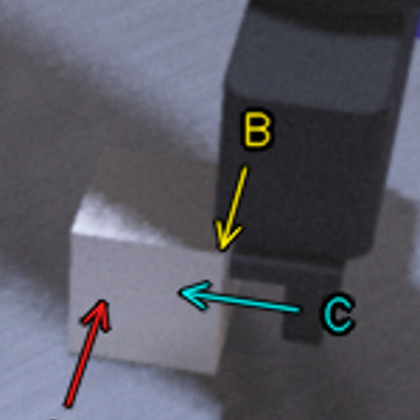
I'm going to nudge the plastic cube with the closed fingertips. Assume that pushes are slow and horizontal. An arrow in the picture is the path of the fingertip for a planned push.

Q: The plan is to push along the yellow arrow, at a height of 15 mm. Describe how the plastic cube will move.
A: It slides, and turns clockwise by about 30° (seen from above).
